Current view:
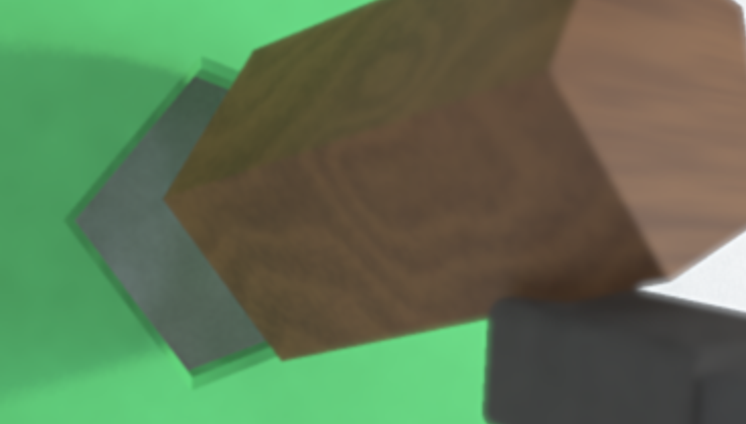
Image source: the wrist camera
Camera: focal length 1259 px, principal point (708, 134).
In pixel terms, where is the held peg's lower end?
(308, 203)

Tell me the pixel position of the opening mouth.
(249, 221)

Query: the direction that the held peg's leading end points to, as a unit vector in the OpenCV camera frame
[-0.83, 0.23, 0.52]

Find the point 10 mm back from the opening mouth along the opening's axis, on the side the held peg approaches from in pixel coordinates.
(289, 219)

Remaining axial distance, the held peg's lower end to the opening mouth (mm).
7.2 mm

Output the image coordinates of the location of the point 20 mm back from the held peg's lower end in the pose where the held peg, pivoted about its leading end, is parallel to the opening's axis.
(403, 196)

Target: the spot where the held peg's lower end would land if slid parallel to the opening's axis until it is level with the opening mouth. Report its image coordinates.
(279, 205)

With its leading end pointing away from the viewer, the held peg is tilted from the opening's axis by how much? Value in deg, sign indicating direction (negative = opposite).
-17

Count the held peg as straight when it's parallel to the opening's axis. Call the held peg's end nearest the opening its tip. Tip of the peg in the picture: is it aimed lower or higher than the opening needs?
lower

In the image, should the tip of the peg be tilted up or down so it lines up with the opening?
up

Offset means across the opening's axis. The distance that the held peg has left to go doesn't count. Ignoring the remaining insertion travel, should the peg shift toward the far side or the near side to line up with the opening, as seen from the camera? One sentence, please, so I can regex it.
It should shift toward the near side.

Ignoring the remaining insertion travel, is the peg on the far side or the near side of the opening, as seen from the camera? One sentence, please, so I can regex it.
It is on the far side.

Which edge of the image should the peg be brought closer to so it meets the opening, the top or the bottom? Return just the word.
bottom

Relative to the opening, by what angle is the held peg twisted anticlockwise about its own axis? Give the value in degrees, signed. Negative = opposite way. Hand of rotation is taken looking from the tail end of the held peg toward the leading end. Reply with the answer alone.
1

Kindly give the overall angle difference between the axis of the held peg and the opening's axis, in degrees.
19 degrees
